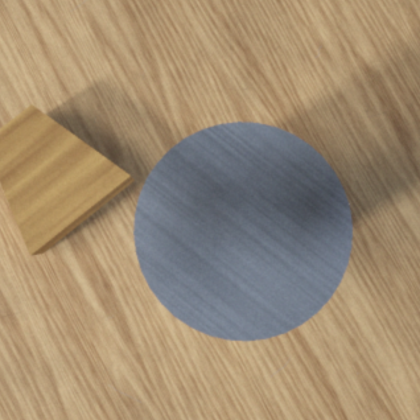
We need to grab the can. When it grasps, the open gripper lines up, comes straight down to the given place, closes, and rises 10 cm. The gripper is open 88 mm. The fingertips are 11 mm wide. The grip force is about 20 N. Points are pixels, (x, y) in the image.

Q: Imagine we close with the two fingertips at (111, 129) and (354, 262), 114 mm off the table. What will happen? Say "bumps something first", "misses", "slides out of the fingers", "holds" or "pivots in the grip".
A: holds
